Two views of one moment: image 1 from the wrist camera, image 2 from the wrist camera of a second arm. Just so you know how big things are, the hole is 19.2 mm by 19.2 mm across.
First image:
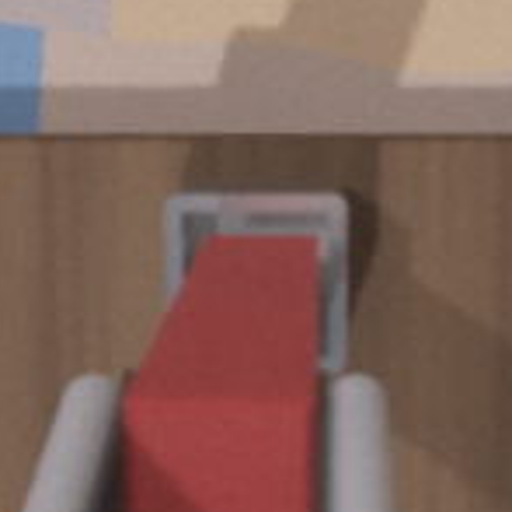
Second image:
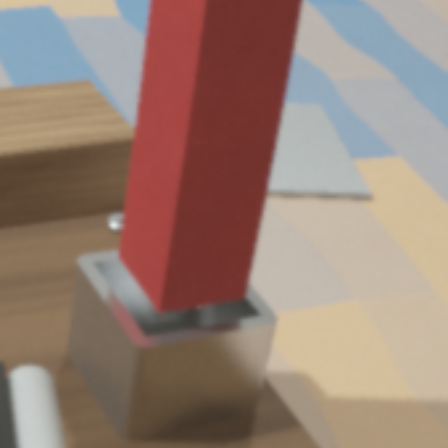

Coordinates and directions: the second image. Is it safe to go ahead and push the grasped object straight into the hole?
Yes. It's lined up and straight, so push it straight in.
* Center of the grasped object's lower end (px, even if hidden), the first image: (263, 288)
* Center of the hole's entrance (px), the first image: (256, 284)
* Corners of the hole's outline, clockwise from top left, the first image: (181, 211), (329, 211), (329, 356), (184, 356)
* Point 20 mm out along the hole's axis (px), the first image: (247, 315)
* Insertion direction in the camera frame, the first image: [0.00, -0.18, 0.98]
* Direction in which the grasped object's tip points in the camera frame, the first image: [-0.01, -0.18, 0.98]
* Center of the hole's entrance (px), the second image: (176, 288)
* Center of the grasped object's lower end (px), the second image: (180, 281)
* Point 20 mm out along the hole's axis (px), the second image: (195, 172)
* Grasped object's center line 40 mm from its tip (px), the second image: (220, 32)
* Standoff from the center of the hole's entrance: 0.0021 m
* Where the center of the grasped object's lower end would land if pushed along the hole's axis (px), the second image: (178, 292)
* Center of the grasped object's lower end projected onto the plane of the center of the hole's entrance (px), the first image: (264, 285)
